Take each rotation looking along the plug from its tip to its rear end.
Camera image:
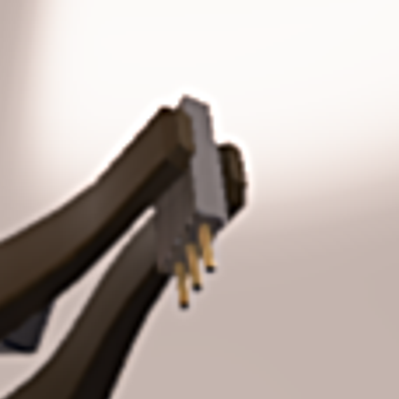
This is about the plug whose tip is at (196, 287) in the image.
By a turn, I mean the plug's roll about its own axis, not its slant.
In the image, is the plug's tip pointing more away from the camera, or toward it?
toward

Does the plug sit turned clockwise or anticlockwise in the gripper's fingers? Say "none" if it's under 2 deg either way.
anticlockwise

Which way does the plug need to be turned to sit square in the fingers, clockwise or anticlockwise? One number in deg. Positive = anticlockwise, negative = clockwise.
-11.9
